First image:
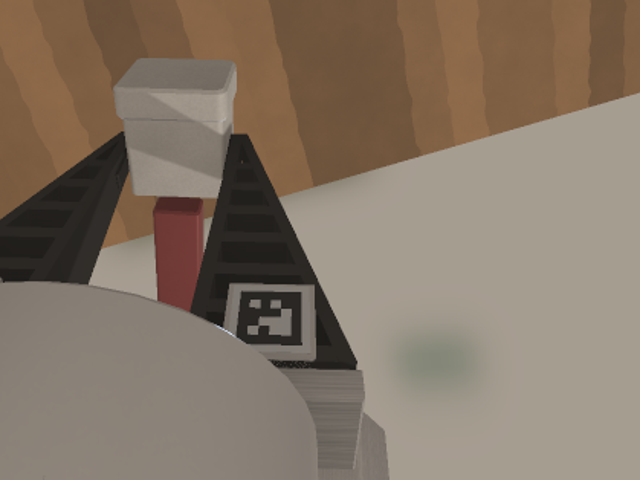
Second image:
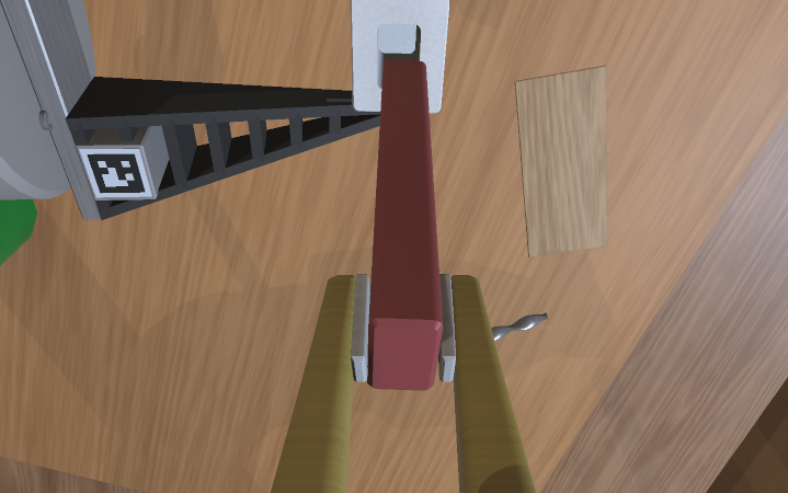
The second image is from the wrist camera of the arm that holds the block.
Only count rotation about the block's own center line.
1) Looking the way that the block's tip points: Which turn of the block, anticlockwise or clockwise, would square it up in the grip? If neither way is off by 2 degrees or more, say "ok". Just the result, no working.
anticlockwise
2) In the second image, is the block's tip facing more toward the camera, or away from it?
away
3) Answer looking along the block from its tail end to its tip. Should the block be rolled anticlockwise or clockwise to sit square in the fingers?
anticlockwise
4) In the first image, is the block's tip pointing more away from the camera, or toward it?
toward
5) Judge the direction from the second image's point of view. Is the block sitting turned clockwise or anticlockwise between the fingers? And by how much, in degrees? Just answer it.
3 degrees clockwise
